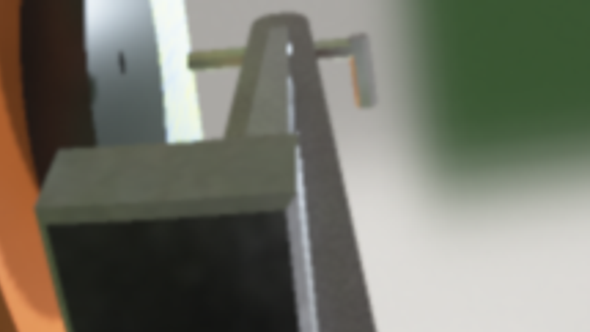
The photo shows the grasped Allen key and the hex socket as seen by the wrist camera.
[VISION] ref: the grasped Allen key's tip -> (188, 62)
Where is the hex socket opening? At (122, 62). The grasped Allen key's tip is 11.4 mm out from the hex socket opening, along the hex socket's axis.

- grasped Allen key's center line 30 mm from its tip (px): (357, 47)
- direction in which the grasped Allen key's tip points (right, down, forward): [-0.98, 0.10, 0.19]
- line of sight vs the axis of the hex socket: 78°
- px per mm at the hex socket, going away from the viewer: 1.2
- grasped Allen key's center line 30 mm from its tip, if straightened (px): (358, 44)
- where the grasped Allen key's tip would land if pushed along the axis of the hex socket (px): (126, 68)
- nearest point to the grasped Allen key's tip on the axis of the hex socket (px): (185, 56)
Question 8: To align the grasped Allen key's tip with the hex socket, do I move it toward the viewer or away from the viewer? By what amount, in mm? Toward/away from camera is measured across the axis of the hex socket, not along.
Can't tell exactly from this view: somewhere between 7 mm toward and 3 mm away. A closer look or another angle would help.
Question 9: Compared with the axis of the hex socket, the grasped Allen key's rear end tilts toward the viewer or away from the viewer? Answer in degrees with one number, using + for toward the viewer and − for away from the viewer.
+9
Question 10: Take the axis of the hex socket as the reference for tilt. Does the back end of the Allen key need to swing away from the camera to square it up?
Yes
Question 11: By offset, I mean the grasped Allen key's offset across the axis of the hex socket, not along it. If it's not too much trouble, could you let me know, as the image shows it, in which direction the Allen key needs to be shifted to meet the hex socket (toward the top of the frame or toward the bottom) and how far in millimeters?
Toward the top of the frame, 1 mm
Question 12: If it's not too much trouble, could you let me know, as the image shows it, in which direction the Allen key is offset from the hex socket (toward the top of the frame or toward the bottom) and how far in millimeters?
Toward the bottom of the frame, 1 mm
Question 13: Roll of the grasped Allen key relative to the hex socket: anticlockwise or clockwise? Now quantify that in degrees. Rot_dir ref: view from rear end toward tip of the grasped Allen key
Unclear from this view: probably between 47° clockwise and 12° anticlockwise. I'd look again from closer, or from another side.
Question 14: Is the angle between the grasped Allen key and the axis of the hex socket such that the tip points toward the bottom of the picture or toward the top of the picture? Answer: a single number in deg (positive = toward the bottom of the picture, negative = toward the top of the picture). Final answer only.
-1
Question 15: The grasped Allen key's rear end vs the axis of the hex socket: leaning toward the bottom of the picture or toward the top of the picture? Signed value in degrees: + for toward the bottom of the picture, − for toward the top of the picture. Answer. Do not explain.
+1
